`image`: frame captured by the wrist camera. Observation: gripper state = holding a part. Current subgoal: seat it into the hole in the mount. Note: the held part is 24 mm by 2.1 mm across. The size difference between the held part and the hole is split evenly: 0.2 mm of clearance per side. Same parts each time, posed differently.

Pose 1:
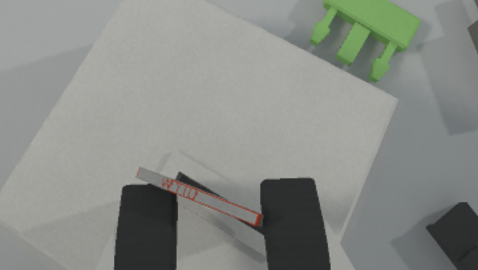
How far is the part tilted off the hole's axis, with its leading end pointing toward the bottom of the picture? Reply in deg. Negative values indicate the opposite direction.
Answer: 1
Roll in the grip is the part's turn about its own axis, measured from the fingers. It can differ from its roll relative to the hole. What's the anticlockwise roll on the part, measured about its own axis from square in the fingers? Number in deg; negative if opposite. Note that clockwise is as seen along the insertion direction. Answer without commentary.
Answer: -22
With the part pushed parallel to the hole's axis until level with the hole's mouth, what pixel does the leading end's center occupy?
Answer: x=221, y=203

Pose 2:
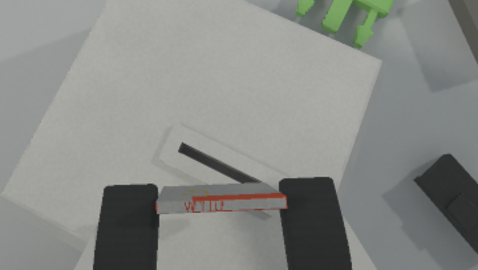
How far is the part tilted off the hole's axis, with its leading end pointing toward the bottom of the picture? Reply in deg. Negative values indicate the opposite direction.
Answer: -5
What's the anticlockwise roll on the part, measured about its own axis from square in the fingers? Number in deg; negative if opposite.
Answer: 0
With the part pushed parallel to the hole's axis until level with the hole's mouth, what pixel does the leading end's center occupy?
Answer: x=214, y=189

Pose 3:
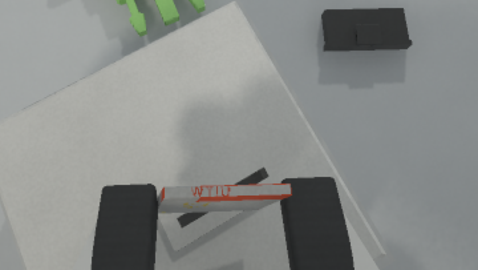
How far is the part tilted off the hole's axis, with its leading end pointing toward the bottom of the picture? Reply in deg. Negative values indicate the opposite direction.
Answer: 4
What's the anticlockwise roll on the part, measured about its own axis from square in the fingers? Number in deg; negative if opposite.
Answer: 0
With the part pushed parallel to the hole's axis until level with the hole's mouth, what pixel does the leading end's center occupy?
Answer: x=205, y=207

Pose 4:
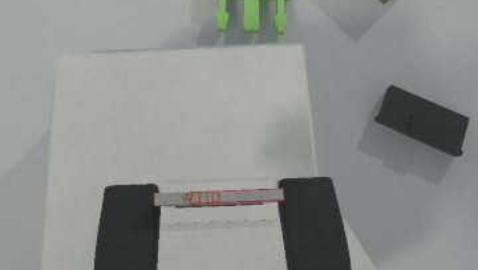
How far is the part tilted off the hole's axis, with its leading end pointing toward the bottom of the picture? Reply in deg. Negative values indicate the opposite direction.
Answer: 0
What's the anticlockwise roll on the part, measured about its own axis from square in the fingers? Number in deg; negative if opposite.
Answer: 0
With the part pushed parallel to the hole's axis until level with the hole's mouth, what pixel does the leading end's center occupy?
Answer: x=218, y=201

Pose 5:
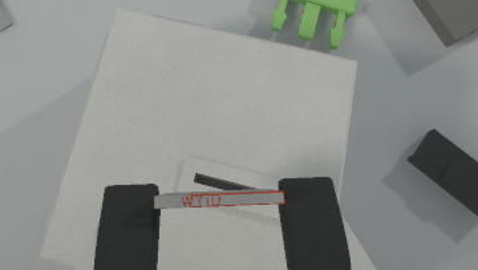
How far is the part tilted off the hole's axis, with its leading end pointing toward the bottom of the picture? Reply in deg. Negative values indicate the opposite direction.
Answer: -3
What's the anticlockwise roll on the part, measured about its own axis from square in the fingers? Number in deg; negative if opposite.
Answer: 0
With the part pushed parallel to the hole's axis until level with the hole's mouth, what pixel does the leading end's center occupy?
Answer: x=218, y=197

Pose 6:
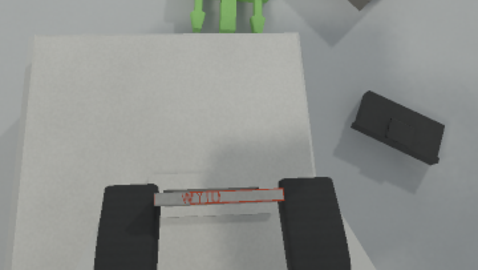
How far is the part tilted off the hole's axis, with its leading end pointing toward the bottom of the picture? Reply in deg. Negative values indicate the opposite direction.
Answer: -3
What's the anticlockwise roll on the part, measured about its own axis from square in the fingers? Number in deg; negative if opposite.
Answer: 0
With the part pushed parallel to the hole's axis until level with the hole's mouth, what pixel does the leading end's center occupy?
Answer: x=213, y=203
